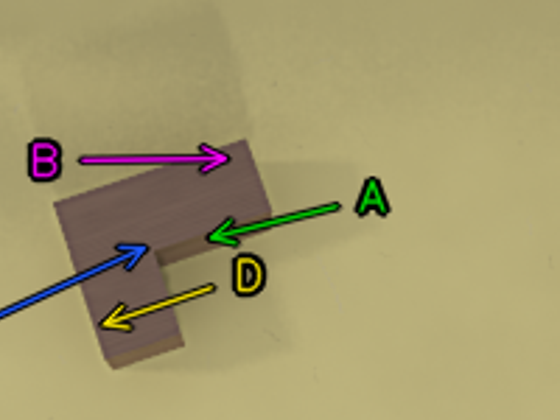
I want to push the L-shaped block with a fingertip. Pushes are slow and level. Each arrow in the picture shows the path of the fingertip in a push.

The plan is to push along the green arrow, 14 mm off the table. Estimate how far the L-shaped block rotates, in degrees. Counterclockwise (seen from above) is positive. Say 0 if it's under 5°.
0
